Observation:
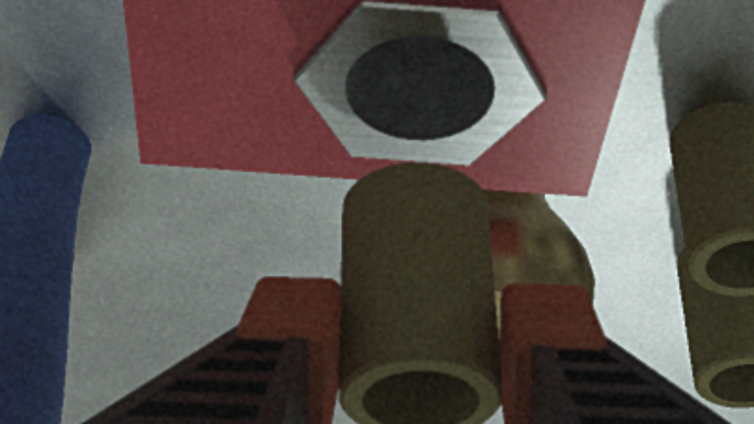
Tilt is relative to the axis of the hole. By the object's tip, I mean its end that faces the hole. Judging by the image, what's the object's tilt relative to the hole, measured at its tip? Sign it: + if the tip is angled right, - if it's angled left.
-2°

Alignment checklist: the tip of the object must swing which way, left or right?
right

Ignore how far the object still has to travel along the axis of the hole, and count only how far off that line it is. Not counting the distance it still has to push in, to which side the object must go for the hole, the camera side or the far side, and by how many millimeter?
To the camera side, 11 mm.

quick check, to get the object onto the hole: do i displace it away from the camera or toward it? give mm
toward the camera, 11 mm

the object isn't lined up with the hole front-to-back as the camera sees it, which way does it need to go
forward, toward the camera
